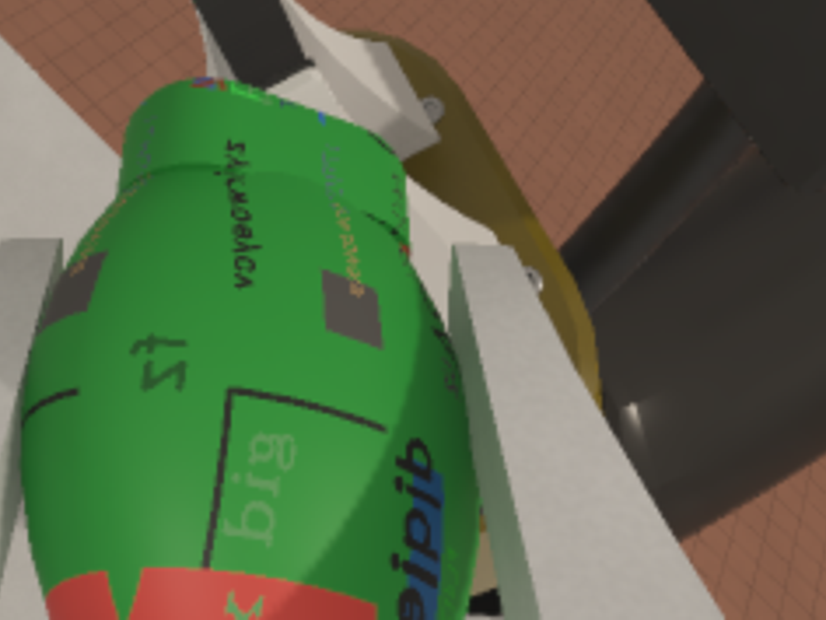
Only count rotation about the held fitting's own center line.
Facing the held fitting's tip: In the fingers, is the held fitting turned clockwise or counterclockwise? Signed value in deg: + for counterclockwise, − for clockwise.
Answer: 27
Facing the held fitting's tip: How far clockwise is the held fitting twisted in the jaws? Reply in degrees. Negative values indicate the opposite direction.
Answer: -27
